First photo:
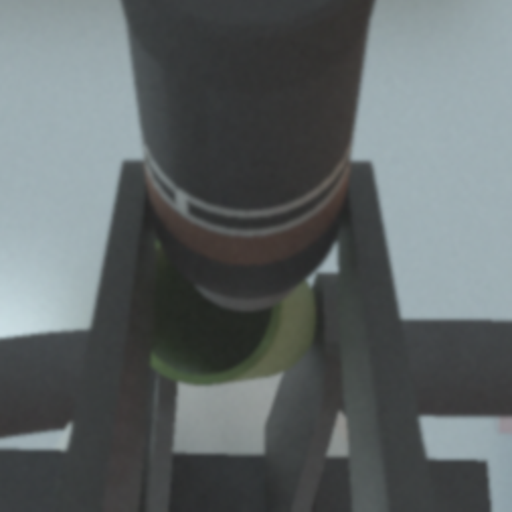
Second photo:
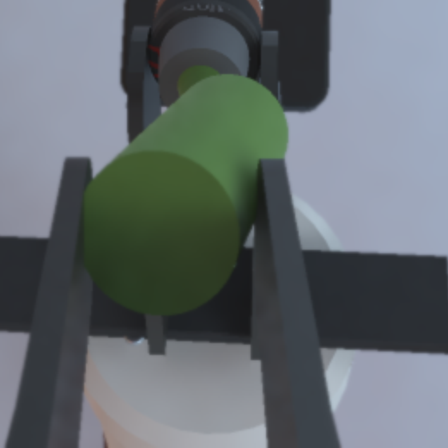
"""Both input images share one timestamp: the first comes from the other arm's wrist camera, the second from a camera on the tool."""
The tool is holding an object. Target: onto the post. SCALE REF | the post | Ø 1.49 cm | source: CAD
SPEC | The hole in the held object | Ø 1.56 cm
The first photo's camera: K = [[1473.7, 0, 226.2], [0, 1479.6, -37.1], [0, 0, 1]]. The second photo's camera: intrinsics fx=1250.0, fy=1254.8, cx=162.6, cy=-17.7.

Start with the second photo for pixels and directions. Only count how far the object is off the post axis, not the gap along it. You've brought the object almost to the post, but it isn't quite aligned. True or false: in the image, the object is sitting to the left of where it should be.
False
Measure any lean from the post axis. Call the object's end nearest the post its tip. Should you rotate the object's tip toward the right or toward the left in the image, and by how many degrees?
Toward the left, 8°
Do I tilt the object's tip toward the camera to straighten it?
Yes.
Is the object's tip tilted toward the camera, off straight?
No.
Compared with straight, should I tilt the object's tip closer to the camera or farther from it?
Closer to the camera.
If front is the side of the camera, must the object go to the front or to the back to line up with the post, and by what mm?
To the front, 1.5 mm.
